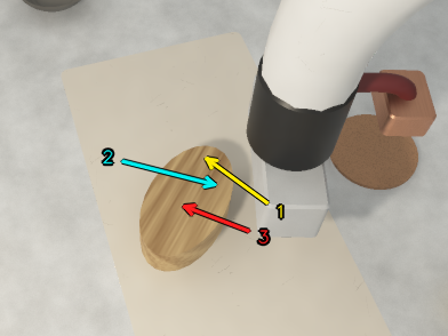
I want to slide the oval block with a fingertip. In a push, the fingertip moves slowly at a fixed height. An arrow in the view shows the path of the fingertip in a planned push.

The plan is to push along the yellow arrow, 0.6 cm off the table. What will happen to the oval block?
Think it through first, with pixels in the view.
The push goes from (267, 202) to (207, 158).
In the view, it goes mostly left.
The center of mass is at (186, 206). Projected to the push's height, it's at (186, 212).
The push's line passes above the center of mass.
Pushing left, above the center of mass, turns it counterclockwise.
Answer: It slides, and turns counterclockwise by about 30° (seen from above).
